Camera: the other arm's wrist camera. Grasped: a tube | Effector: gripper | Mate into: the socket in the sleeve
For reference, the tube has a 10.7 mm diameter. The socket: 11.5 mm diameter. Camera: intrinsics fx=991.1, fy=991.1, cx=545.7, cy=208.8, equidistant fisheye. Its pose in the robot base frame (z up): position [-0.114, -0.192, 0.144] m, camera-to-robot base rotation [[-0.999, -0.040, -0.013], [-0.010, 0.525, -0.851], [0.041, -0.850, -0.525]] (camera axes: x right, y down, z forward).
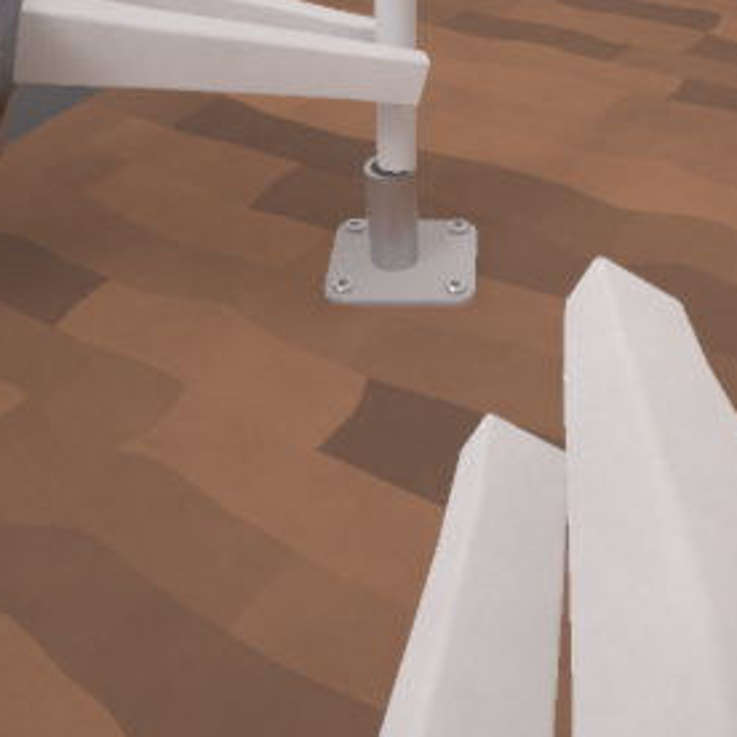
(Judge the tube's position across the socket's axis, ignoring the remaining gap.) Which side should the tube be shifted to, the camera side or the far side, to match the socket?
The far side, 2.4 mm.
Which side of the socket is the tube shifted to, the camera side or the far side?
The camera side, 2.4 mm.
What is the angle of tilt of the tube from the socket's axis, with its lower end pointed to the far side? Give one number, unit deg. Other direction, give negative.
-2.2
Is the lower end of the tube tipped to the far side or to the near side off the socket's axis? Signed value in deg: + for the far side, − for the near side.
-2.2
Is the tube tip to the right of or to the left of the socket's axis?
right
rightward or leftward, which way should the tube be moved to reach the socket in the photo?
leftward
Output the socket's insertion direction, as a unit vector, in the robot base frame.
[0.00, 0.00, -1.00]
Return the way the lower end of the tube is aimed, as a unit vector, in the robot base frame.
[0.01, 0.04, -1.00]
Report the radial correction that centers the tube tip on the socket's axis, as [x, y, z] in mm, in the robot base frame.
[2.3, -2.0, 0.0]
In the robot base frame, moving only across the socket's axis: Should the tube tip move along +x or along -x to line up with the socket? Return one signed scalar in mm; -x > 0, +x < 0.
-2.3
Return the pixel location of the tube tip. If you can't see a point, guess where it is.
(397, 162)
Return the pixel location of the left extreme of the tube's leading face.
(377, 163)
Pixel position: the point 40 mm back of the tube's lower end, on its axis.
(395, 22)
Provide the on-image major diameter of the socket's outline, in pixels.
41 px
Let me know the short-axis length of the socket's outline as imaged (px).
20 px
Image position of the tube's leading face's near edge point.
(397, 171)
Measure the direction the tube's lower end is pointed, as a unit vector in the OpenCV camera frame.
[-0.06, 0.87, 0.49]
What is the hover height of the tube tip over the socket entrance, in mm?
2.4 mm
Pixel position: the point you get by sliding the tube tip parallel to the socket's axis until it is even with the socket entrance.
(397, 170)
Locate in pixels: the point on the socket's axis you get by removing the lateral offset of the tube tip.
(389, 158)
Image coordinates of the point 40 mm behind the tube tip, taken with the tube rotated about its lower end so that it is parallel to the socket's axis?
(392, 24)
